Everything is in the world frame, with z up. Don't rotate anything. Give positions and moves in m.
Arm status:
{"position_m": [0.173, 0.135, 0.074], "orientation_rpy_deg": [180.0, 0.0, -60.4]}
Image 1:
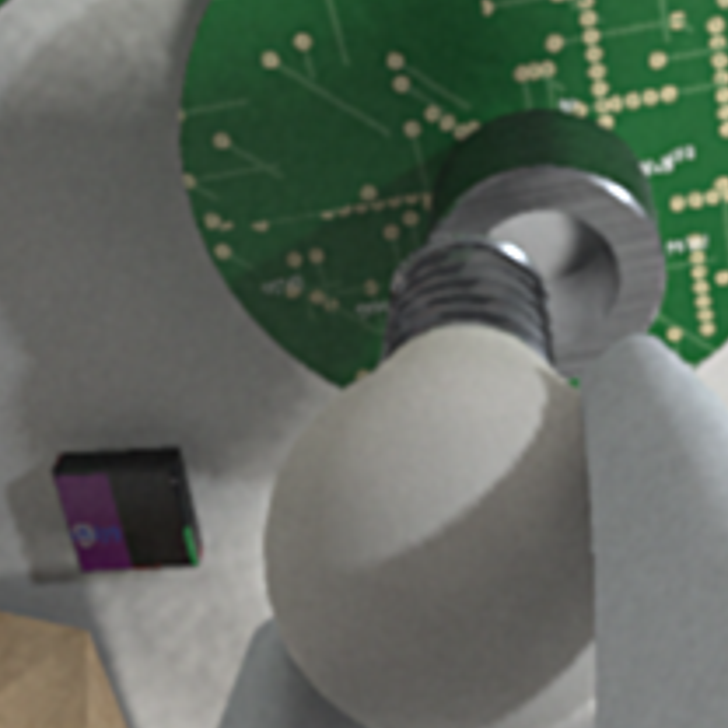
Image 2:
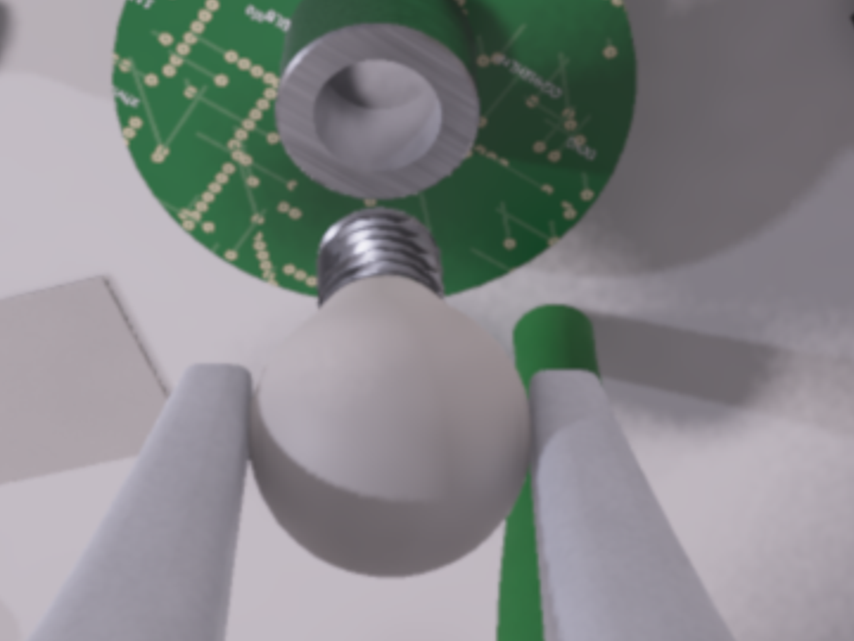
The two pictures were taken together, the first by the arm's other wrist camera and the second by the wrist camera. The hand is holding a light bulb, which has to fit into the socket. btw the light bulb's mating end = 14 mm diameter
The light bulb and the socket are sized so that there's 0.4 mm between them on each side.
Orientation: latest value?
[180.0, 0.0, -60.4]
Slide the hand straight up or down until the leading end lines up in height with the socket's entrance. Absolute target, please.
[0.173, 0.135, 0.059]
